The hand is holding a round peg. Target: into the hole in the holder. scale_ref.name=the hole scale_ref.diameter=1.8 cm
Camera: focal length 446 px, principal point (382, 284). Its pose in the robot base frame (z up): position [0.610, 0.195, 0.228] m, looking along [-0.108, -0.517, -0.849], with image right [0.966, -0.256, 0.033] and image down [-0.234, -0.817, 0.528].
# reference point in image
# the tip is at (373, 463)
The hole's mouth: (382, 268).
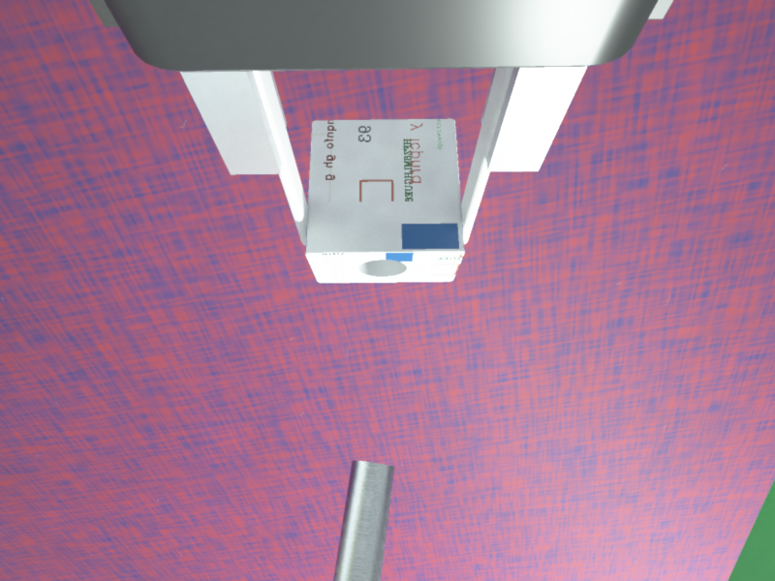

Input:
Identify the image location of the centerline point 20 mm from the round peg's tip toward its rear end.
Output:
(363, 532)
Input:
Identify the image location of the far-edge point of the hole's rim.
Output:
(382, 277)
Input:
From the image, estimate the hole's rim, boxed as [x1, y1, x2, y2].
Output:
[358, 259, 407, 276]
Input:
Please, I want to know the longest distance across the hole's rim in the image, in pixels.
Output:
49
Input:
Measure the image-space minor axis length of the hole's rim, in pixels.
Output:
17
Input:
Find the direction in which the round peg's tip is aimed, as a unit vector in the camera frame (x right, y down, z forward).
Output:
[0.14, -0.90, 0.40]
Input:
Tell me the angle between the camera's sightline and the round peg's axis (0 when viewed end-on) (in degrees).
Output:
88
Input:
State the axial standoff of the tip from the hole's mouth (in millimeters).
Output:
66
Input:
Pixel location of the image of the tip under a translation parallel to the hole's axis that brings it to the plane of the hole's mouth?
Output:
(373, 272)
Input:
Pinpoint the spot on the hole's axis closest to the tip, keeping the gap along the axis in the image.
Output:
(384, 464)
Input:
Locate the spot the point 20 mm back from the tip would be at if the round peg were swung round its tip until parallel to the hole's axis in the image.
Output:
(373, 532)
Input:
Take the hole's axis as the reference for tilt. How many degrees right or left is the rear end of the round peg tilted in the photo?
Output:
9° left.
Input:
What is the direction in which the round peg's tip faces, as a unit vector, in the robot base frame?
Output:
[0.30, 0.49, -0.82]
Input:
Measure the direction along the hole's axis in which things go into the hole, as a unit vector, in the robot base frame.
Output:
[0.18, 0.61, -0.77]
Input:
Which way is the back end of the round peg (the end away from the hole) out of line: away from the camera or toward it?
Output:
Toward it
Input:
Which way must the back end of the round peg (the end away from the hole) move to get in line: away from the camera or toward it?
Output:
Away from the camera
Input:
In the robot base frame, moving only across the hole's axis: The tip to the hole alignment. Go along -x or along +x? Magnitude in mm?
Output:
4 mm +x
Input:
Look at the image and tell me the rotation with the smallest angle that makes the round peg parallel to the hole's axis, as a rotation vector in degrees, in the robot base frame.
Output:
[7, 5, 6]
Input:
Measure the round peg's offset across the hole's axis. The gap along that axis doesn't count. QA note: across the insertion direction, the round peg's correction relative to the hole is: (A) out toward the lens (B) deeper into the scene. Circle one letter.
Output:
A
